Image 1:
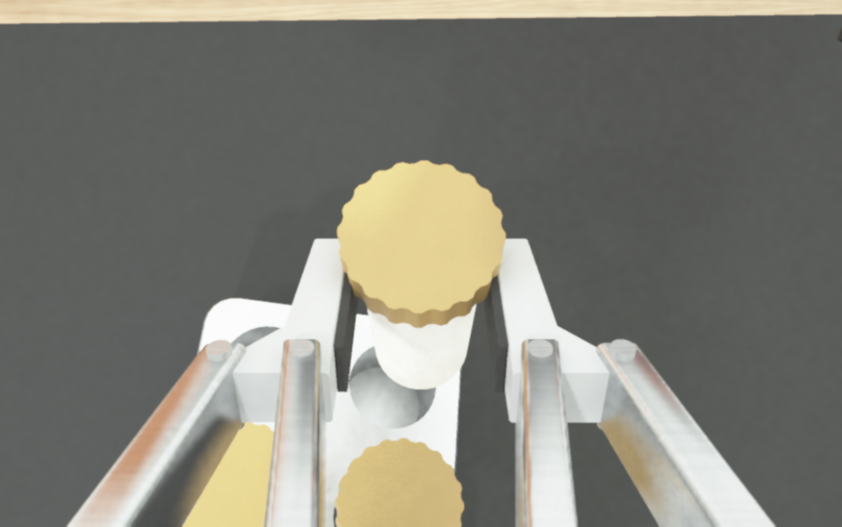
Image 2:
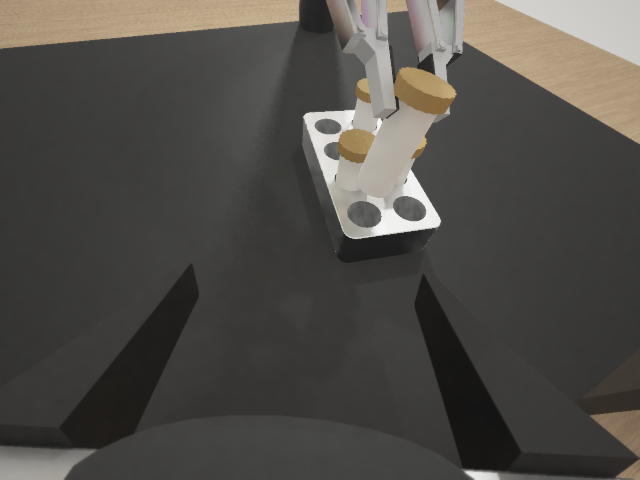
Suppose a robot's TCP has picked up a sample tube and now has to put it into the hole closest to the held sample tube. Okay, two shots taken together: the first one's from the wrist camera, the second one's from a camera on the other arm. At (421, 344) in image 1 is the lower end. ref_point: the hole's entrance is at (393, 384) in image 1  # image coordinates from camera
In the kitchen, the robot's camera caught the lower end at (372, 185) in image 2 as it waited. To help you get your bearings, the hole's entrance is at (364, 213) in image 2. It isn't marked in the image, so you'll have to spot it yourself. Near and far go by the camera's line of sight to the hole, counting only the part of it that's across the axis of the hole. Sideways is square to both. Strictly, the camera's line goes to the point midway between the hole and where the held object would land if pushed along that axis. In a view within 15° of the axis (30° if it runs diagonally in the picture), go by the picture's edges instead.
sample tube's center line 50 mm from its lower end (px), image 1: (421, 286)
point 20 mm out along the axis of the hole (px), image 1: (401, 369)
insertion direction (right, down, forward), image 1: [-0.18, 0.39, 0.90]
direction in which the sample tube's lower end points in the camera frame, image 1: [0.00, 0.39, 0.92]
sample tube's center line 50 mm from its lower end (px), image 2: (402, 129)
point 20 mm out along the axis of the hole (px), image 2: (369, 198)
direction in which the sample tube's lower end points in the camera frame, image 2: [-0.25, 0.61, 0.75]
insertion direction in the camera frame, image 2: [-0.08, 0.58, 0.81]
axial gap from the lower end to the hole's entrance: 38 mm
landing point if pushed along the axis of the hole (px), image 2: (362, 217)
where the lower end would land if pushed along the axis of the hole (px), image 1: (402, 375)
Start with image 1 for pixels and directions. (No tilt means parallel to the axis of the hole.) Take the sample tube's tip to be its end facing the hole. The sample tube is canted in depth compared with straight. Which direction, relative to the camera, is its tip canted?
Away from the camera
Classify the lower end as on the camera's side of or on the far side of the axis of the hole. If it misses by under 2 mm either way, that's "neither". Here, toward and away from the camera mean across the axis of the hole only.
far side
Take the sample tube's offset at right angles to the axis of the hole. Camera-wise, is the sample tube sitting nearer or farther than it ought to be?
farther
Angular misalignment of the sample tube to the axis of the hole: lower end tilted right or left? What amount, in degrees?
right, 9 deg
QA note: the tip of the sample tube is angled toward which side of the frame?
Right
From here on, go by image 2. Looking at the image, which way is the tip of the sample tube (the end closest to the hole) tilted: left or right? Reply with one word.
left
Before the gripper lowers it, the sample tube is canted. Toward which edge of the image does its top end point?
Right
